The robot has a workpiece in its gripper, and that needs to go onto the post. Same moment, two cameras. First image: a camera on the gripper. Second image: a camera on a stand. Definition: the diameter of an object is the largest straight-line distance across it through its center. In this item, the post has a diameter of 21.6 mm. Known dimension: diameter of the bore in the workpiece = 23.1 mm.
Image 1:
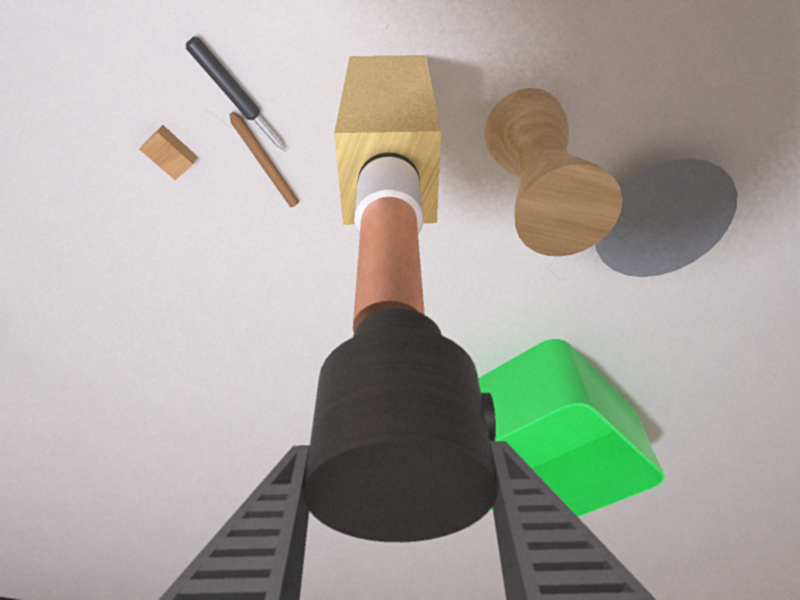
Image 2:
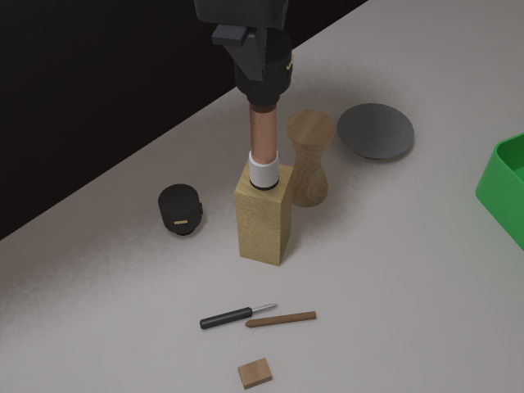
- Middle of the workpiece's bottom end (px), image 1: [397, 341]
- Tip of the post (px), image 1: [389, 328]
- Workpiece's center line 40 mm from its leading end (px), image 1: [400, 466]
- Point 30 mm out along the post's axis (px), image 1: [389, 411]
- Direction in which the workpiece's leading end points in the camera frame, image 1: [-0.02, -0.65, 0.76]
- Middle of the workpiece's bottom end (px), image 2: [263, 95]
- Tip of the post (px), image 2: [263, 103]
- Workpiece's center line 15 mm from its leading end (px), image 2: [263, 80]
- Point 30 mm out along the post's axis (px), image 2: [262, 73]
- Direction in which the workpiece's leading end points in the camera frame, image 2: [0.01, 0.61, 0.79]
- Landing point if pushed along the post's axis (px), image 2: [263, 101]
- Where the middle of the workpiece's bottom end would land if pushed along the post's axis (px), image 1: [397, 327]

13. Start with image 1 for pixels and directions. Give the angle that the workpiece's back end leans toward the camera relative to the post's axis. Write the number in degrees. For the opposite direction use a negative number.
0.0

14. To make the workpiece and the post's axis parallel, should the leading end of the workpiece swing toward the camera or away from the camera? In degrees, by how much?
0.0°

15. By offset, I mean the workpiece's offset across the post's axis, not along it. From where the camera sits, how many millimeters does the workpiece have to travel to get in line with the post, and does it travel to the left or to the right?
2.4 mm, to the left

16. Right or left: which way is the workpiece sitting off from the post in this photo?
right

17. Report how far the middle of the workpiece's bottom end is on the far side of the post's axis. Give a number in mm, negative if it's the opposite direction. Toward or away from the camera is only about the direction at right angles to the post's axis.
-0.4

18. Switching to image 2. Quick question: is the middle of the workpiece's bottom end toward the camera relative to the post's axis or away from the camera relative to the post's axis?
Away

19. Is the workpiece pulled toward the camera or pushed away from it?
pushed
